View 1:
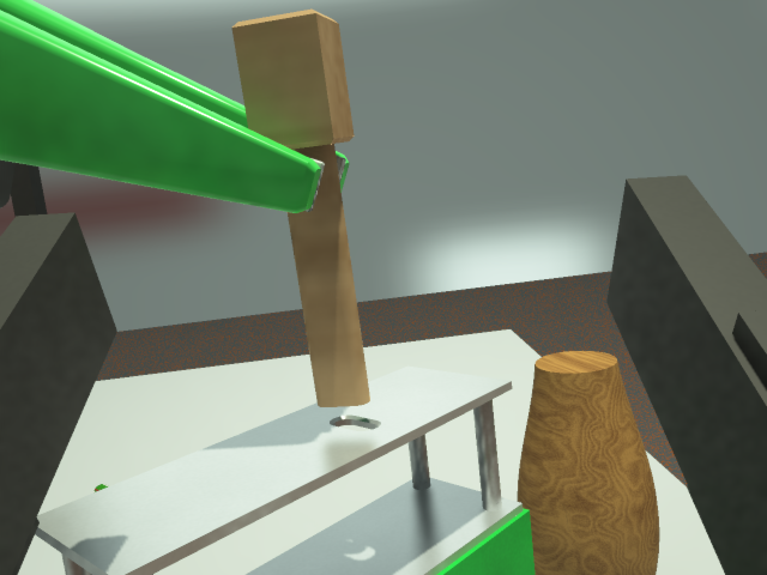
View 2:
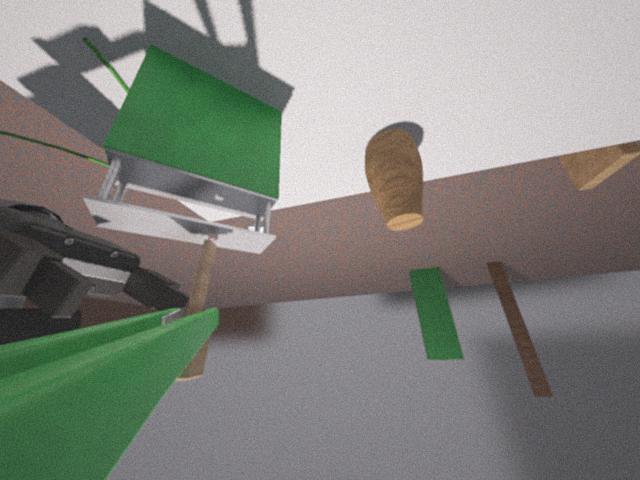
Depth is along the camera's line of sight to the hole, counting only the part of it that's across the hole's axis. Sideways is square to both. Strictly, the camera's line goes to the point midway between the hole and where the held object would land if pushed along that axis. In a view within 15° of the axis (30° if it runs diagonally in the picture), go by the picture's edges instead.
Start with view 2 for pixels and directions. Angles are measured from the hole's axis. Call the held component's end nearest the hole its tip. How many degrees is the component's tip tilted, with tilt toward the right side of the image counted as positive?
3°
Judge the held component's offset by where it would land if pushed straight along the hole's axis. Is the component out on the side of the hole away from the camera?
No
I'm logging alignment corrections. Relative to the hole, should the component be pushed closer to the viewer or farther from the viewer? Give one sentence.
It should be pushed farther from the viewer.
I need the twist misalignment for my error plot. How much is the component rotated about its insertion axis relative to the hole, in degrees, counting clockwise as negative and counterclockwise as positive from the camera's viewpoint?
32°
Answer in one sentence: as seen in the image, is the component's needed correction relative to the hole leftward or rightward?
Its needed correction is rightward.
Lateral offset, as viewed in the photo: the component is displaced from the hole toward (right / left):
Left
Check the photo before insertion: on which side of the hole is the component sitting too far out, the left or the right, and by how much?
The left, 1 mm
